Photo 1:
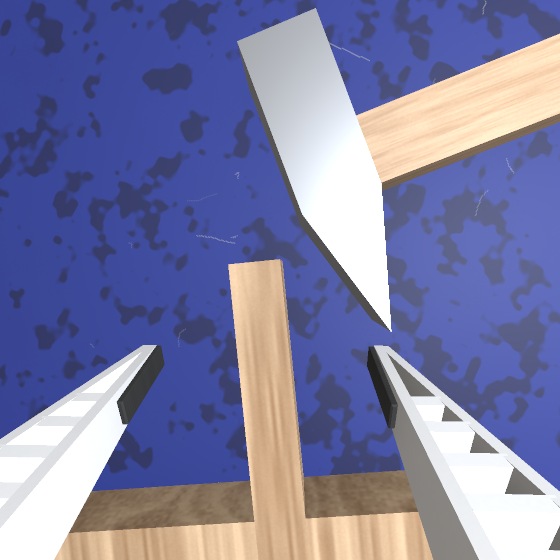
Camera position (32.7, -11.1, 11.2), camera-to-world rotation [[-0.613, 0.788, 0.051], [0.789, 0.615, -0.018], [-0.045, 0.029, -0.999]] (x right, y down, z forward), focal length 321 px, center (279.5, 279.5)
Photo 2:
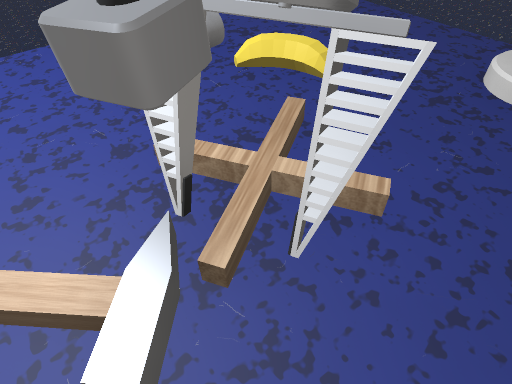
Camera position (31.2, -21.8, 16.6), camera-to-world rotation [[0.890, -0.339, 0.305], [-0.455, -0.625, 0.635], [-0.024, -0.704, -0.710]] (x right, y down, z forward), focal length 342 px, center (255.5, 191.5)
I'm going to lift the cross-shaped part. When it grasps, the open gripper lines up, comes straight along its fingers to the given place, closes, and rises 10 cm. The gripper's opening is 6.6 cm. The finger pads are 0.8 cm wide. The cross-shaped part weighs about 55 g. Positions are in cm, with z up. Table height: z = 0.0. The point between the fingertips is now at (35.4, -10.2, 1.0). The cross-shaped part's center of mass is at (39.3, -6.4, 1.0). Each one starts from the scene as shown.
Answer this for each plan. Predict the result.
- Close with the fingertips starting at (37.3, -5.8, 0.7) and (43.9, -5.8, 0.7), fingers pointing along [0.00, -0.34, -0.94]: A finger hits the cross-shaped part on the way in.
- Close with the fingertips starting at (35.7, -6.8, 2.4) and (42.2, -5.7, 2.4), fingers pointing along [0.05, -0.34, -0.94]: The fingers miss it, and close on air.
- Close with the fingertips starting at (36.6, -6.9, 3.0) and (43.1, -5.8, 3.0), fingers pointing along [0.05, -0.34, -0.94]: The fingers miss it, and close on air.
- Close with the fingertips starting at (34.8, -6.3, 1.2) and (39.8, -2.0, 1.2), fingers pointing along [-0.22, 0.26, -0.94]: It's held firmly, and lifts cleanly.
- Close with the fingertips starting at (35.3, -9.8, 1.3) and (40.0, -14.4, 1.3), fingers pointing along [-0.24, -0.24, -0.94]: A finger hits the cross-shaped part on the way in.
